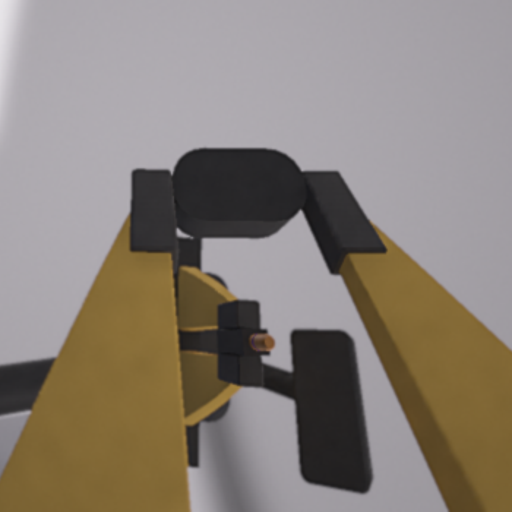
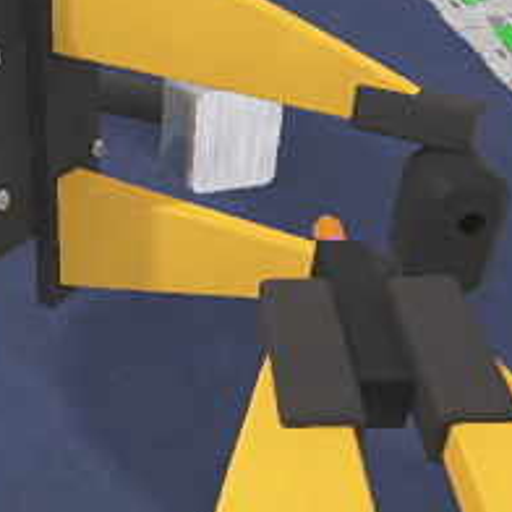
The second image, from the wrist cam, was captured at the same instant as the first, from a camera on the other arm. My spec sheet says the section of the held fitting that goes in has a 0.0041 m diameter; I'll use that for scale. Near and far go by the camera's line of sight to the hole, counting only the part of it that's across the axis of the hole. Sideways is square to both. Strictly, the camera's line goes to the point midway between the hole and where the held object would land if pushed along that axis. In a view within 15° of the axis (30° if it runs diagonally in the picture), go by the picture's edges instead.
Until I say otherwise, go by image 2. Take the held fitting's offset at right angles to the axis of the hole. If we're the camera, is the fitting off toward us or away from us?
toward us
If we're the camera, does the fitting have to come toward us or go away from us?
away from us
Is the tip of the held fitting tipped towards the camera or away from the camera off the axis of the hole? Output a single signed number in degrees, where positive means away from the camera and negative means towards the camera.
-6.2
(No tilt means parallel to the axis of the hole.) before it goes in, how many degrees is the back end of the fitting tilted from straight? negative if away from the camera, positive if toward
-6.2°
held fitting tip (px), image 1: (270, 342)
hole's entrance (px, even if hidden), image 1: (242, 202)
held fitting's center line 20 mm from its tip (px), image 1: (244, 341)
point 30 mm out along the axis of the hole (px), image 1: (220, 235)
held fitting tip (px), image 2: (325, 223)
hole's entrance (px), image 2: (472, 224)
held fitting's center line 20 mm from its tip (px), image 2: (351, 309)
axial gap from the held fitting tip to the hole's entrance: 2.1 cm
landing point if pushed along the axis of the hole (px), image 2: (309, 168)
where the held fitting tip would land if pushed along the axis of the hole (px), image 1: (297, 338)
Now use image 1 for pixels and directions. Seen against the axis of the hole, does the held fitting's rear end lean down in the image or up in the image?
up
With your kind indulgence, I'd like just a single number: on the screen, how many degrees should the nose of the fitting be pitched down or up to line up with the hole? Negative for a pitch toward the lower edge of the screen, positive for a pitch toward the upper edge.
+2.8°
